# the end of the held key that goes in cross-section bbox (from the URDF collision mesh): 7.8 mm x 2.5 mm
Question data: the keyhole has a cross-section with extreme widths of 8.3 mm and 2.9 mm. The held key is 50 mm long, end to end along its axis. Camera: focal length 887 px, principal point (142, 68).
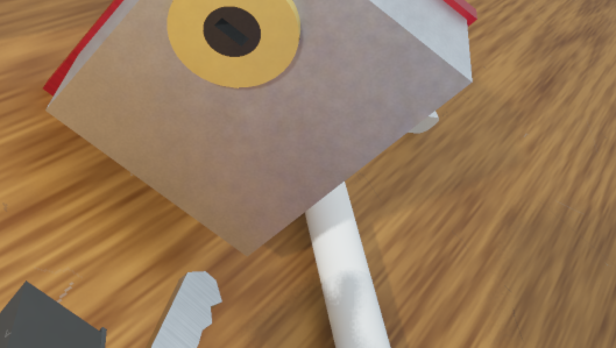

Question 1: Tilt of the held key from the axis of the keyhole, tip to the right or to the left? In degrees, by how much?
Right, 7°

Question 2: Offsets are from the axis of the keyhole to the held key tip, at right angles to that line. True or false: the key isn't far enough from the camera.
False

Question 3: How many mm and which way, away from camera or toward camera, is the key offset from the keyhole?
3 mm away from the camera.

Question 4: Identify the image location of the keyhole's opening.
(231, 32)

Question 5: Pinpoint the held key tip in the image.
(206, 279)

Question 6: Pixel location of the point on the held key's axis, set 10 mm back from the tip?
(188, 319)

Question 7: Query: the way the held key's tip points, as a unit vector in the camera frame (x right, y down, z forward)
[0.35, -0.45, 0.82]

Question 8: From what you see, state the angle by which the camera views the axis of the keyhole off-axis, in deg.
32°

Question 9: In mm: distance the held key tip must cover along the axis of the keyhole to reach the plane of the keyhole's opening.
73 mm

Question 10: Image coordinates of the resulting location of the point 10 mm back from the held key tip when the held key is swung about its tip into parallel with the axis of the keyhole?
(194, 324)

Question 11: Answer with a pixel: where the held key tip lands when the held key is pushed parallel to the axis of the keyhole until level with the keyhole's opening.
(266, 55)

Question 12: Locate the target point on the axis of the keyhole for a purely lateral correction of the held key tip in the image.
(157, 248)
